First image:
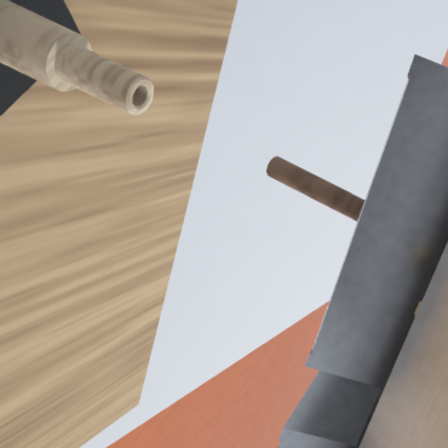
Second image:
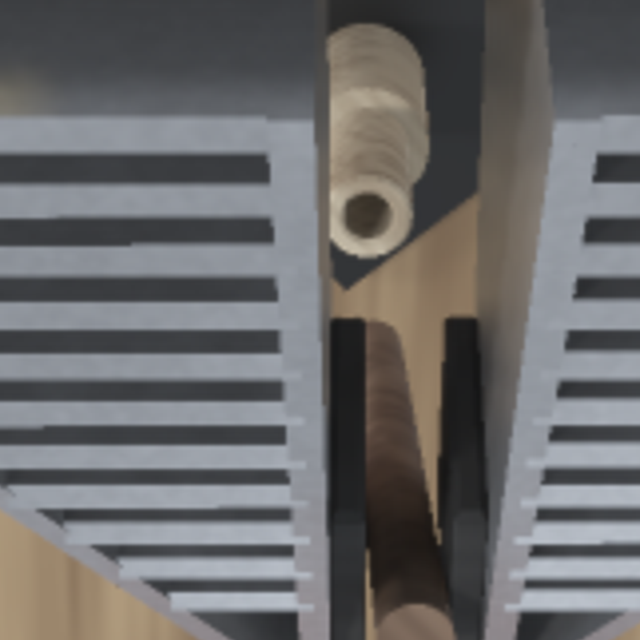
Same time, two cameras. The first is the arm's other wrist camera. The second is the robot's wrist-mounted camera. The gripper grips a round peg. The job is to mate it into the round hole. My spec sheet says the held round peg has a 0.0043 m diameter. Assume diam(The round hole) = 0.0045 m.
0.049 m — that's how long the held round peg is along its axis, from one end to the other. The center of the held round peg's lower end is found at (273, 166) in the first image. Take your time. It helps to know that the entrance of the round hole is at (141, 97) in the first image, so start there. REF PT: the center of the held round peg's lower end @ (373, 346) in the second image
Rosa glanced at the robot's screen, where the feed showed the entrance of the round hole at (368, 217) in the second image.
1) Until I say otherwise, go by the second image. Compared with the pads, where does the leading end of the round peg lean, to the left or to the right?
Left

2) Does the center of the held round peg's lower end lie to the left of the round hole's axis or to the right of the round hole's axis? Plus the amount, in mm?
Right, 0.3 mm

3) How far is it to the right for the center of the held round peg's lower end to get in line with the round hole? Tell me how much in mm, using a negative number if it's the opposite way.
-0.3

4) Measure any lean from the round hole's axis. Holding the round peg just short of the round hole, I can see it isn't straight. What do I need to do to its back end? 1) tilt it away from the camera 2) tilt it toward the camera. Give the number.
1

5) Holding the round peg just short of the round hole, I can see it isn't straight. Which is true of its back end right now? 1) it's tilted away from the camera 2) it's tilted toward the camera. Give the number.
2

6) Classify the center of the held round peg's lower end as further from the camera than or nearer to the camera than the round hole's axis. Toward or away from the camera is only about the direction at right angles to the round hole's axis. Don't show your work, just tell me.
Nearer

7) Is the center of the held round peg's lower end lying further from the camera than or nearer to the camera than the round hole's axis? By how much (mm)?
Nearer, 3.7 mm

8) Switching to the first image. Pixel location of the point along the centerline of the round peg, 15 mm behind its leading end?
(338, 199)

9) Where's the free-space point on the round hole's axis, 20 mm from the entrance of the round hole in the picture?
(229, 138)

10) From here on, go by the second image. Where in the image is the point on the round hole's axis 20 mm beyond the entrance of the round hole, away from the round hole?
(369, 318)

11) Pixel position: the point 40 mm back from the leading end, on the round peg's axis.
(405, 570)

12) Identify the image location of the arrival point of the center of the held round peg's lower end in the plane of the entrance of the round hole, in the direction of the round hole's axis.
(370, 179)

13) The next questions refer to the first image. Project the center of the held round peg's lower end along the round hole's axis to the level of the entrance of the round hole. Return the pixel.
(129, 97)

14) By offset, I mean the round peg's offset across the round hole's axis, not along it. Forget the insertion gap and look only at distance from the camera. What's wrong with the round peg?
Too close to the camera.

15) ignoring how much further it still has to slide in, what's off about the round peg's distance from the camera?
it's too close
